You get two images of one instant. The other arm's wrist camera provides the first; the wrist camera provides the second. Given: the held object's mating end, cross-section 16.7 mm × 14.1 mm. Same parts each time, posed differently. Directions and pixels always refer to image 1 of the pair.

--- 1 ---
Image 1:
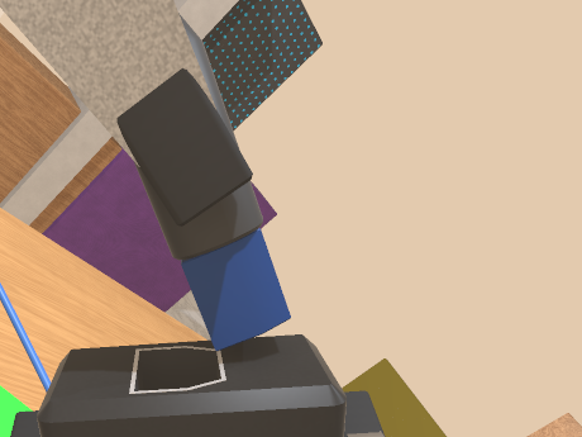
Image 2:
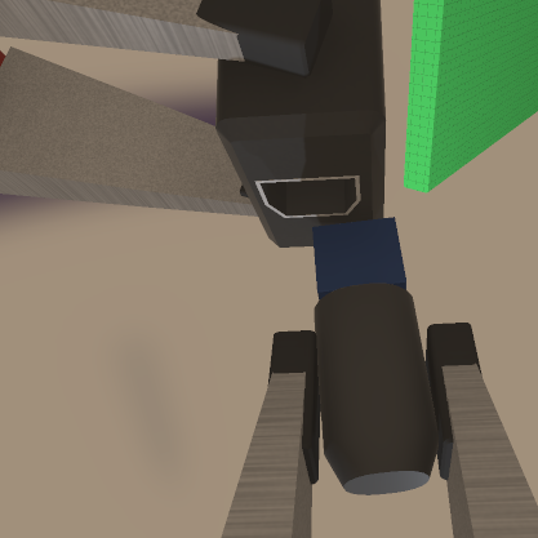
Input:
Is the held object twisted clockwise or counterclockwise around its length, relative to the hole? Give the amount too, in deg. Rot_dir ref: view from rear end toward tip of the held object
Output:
0 deg

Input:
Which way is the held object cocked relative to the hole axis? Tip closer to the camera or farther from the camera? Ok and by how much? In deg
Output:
closer, 4 deg

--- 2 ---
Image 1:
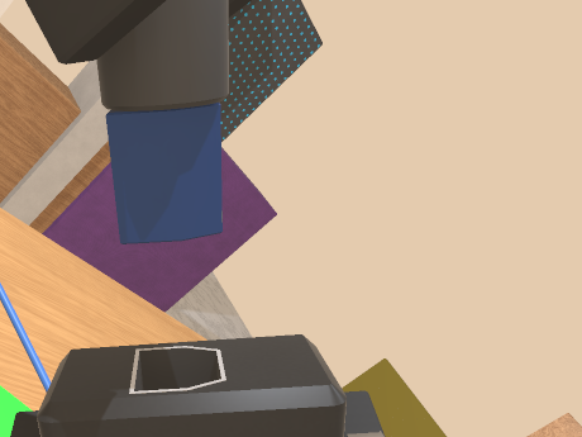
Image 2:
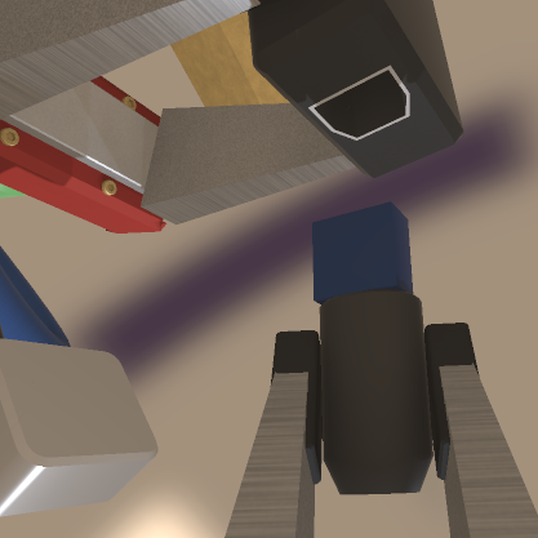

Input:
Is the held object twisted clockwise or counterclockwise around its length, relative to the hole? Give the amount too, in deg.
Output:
clockwise, 2 deg

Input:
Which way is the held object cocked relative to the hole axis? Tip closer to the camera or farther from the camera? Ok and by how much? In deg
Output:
farther, 6 deg

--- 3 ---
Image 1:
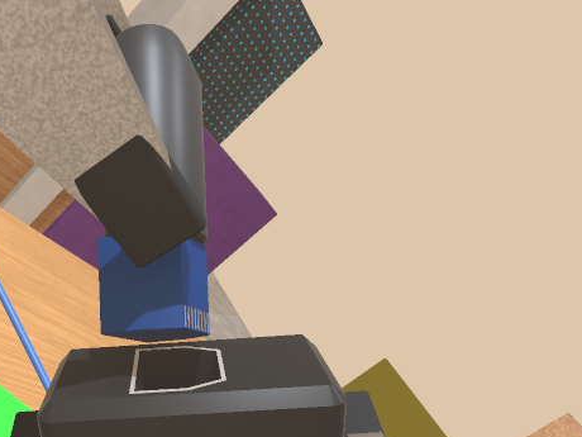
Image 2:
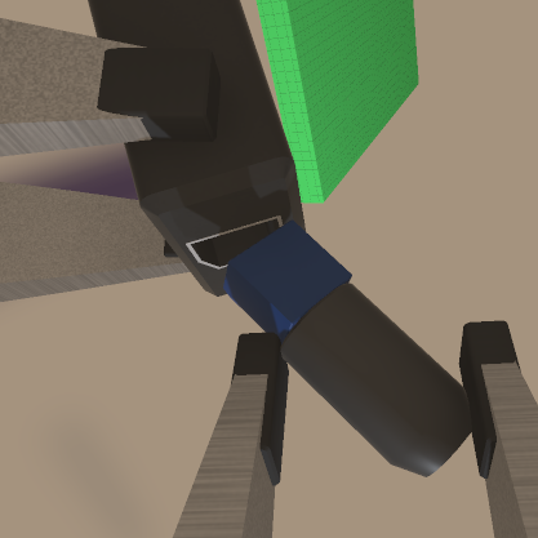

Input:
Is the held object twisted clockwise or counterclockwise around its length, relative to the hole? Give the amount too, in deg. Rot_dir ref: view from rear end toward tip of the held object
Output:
clockwise, 23 deg

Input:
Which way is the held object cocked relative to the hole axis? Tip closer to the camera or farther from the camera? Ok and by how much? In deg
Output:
closer, 28 deg

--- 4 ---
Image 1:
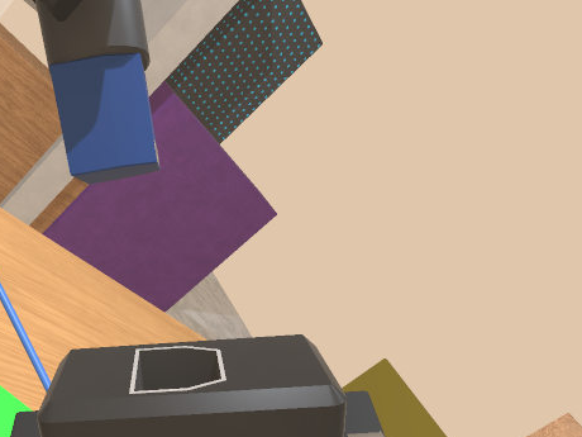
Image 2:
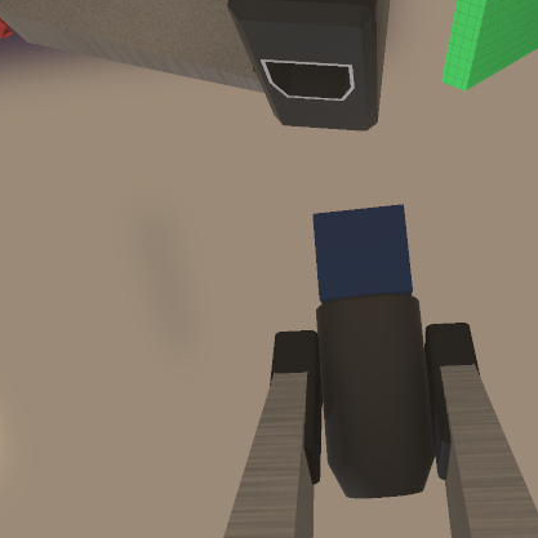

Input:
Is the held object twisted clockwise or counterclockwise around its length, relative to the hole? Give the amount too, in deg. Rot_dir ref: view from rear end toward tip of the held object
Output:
0 deg

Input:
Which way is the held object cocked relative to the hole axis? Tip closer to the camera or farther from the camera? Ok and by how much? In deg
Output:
closer, 11 deg

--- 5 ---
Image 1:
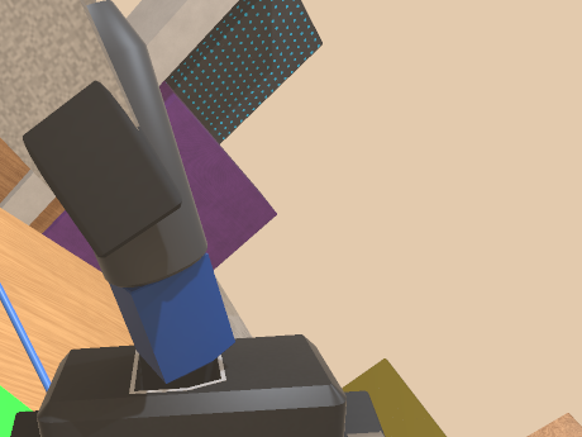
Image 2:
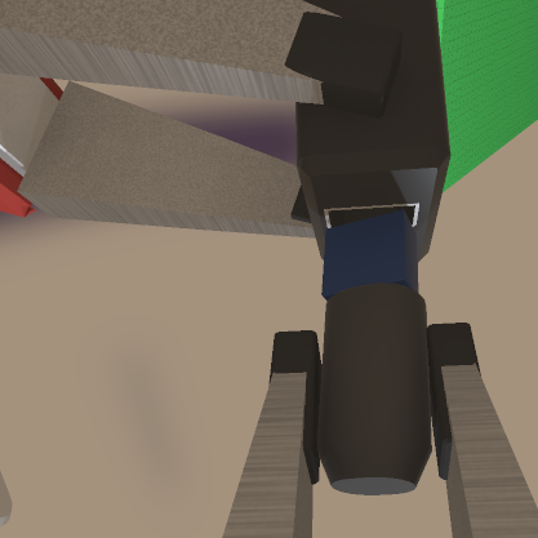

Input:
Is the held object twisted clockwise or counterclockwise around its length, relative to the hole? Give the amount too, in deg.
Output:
counterclockwise, 20 deg

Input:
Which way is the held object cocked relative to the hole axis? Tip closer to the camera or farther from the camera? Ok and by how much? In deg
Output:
farther, 3 deg
